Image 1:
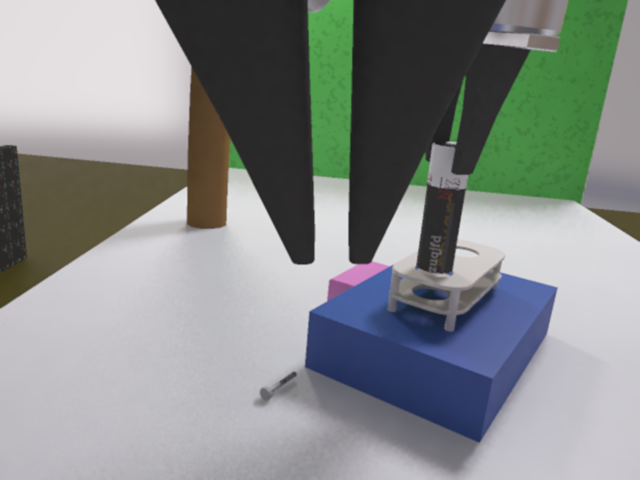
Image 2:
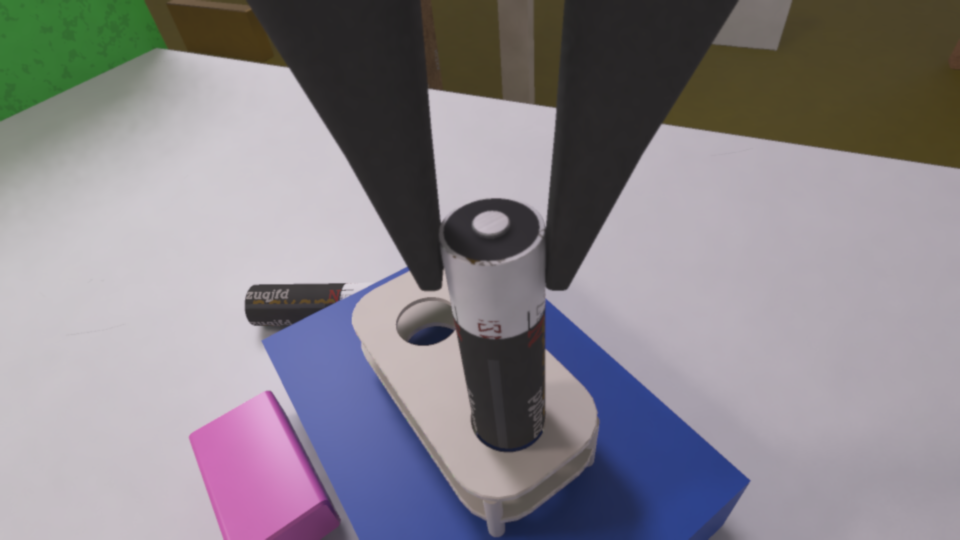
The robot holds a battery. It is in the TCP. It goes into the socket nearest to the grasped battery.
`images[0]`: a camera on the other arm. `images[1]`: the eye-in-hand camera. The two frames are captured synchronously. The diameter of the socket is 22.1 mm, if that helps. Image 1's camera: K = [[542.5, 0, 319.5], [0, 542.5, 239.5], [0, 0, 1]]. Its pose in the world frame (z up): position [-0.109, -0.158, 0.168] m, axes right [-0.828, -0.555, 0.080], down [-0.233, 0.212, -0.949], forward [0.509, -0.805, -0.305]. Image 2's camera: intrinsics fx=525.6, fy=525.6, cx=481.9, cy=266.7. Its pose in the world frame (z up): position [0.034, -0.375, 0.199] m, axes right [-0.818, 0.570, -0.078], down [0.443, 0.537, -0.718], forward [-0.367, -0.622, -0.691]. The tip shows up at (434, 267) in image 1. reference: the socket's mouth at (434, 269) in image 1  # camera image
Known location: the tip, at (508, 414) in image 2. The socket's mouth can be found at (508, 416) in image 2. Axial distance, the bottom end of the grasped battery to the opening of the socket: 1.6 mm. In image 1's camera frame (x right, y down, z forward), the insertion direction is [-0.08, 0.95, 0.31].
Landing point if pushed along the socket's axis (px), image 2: (509, 417)
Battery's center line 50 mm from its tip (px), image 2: (497, 296)
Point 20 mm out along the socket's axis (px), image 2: (504, 376)
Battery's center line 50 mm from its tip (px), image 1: (447, 181)
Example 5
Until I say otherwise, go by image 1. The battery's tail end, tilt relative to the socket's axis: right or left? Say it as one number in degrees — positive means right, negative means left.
-0.3
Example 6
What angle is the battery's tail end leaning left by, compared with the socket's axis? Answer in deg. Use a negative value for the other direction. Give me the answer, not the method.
+0.3
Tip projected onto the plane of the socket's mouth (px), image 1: (433, 270)
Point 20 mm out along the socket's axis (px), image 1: (439, 236)
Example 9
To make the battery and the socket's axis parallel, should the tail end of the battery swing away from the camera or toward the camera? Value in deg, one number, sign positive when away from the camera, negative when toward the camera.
-0.2
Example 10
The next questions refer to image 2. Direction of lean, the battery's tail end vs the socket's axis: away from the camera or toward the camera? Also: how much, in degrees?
Toward, 0.1°
